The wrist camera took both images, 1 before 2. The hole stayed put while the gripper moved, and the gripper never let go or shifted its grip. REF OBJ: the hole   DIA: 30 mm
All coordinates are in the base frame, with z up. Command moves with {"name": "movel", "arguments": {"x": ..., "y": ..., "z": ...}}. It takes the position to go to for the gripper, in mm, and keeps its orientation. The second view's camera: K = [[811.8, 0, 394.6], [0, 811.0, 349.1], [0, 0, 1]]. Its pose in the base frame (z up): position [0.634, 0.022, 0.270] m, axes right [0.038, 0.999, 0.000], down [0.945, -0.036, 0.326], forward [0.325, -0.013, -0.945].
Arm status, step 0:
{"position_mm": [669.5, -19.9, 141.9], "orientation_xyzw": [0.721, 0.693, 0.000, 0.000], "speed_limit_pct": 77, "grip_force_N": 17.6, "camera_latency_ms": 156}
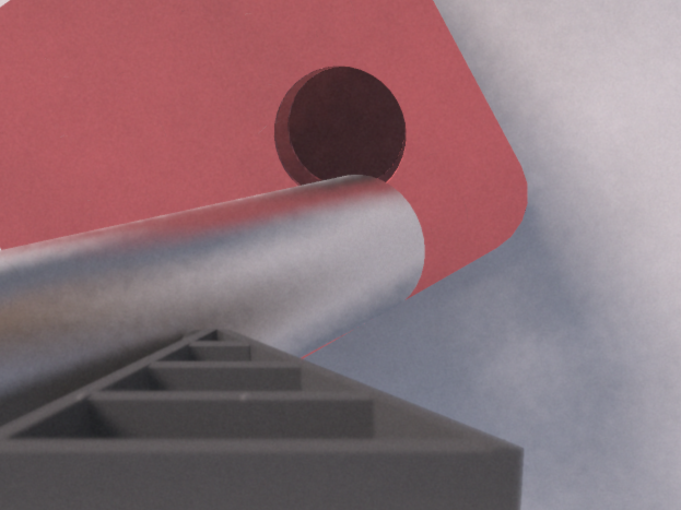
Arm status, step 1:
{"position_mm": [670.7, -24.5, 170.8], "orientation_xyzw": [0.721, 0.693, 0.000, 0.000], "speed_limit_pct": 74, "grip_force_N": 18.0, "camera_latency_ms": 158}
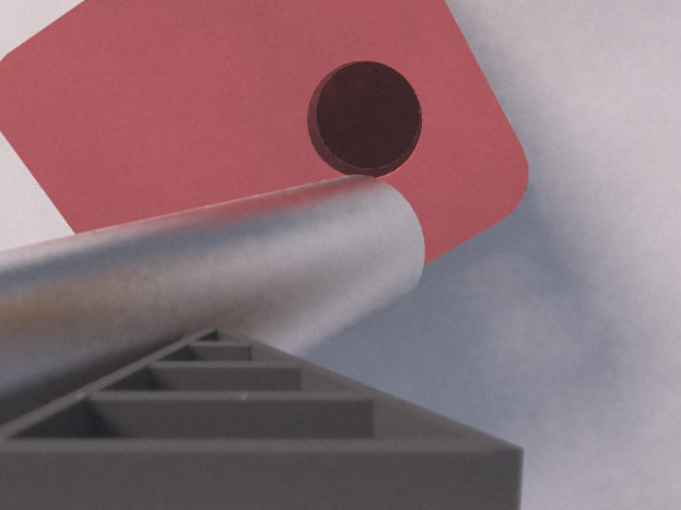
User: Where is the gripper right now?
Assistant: [670.7, -24.5, 170.8]
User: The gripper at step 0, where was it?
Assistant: [669.5, -19.9, 141.9]
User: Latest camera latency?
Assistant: 158 ms
